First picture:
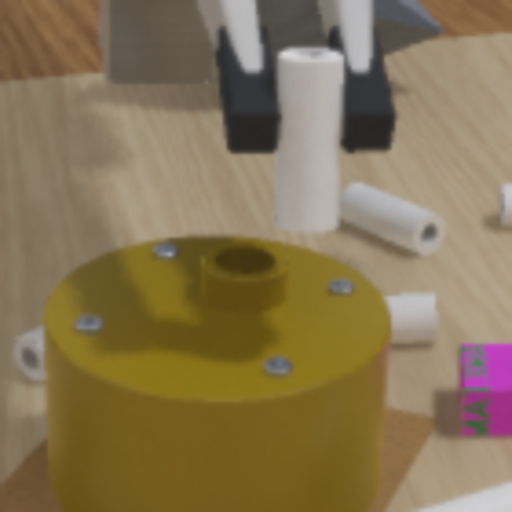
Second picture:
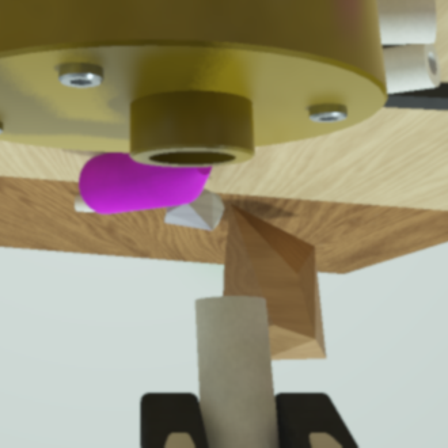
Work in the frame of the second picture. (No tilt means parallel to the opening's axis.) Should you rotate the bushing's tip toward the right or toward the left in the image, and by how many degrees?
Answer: Toward the right, 2°
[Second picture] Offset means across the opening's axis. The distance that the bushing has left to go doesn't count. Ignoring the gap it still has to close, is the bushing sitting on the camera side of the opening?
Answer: No
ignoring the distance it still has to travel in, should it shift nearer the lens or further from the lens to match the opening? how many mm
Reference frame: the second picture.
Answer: nearer the lens, 24.5 mm
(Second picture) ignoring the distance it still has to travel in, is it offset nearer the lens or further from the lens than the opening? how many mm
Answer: further from the lens, 24.5 mm
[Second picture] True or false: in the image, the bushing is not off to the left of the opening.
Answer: True
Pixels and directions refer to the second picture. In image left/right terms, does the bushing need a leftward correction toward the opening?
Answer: Yes
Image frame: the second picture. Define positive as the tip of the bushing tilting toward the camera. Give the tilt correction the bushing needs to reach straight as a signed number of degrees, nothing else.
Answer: 8
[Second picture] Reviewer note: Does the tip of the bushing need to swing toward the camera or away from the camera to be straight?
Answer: The tip needs to swing 8° toward the camera.
